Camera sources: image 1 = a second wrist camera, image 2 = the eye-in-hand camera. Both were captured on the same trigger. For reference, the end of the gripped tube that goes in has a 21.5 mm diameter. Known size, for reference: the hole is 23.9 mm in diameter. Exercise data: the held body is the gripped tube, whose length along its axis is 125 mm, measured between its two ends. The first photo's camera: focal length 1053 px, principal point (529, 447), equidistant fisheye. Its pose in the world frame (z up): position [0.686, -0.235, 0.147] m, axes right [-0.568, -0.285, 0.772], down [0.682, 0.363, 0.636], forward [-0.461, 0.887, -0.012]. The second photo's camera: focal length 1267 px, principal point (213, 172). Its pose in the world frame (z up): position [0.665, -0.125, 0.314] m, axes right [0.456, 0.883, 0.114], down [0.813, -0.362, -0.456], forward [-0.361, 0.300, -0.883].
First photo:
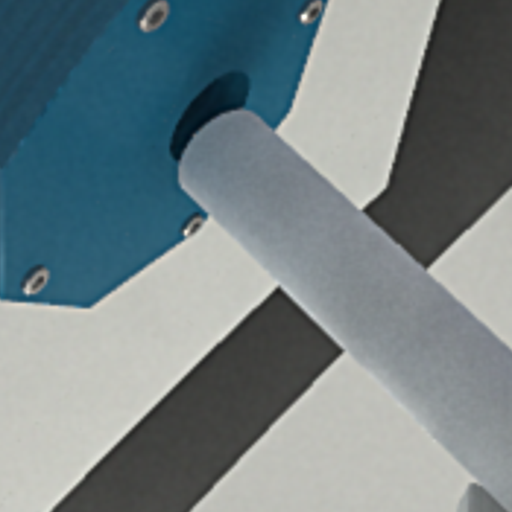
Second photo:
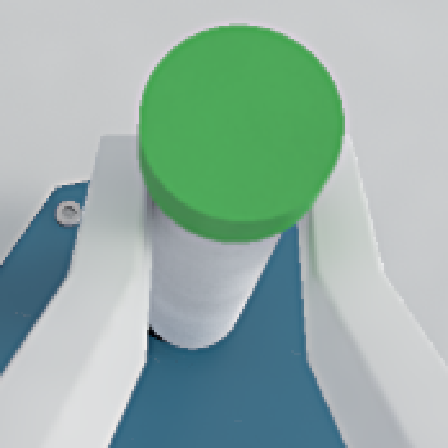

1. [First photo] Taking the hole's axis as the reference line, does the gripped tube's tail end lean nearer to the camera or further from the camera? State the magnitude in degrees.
11 deg nearer
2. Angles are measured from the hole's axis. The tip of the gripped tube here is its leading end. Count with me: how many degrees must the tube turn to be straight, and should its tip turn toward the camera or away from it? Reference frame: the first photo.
11 degrees, toward the camera.
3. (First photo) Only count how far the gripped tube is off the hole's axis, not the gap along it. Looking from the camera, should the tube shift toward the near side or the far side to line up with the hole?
Far side
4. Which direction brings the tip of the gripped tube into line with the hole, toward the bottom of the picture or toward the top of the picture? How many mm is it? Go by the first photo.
4 mm up
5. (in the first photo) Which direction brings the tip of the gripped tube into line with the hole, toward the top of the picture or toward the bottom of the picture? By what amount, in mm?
4 mm up
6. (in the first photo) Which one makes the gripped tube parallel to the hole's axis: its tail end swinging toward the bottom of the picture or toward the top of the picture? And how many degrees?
4 deg up
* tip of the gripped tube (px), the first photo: (217, 149)
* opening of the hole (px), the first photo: (210, 117)
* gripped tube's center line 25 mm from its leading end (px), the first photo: (291, 220)
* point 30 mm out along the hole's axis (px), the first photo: (312, 198)
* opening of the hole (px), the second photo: (178, 293)
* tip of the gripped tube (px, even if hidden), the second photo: (192, 300)
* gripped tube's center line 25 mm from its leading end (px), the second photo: (198, 277)
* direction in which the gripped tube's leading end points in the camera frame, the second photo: [-0.07, 0.27, 0.96]
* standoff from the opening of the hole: 7 mm
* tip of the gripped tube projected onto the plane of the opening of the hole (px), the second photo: (188, 311)
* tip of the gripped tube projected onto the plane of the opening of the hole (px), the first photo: (193, 130)
